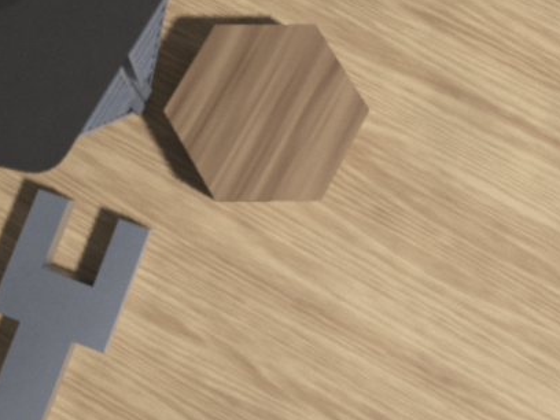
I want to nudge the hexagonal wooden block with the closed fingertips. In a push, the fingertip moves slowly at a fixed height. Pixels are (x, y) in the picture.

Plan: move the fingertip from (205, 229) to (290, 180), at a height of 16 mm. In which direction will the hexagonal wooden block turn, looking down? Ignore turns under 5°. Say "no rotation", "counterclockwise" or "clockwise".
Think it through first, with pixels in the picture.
In the picture, it goes mostly right.
The center of mass is at (264, 115).
The push's line passes below the center of mass.
Pushing right, below the center of mass, turns it counterclockwise.
Answer: counterclockwise
